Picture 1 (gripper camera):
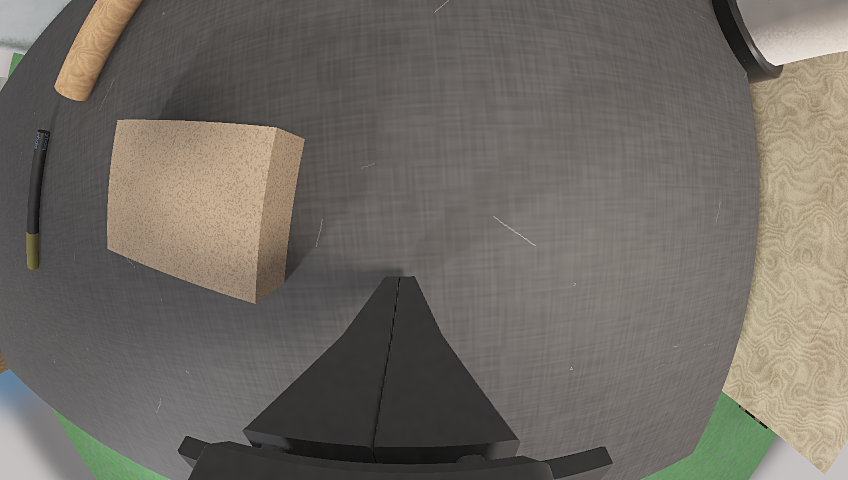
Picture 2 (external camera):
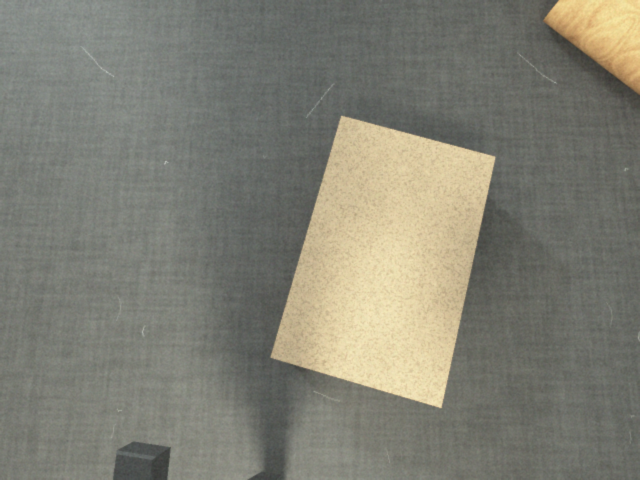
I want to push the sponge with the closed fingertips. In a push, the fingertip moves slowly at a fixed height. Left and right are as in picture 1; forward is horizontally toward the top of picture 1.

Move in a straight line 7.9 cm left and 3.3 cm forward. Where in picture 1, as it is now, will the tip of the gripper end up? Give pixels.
(237, 213)

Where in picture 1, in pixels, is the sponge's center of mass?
(187, 197)

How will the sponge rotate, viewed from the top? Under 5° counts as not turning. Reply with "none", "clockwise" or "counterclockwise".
none

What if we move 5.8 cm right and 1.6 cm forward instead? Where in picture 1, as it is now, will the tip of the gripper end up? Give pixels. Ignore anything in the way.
(530, 248)

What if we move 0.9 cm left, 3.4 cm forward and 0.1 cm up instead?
(377, 205)
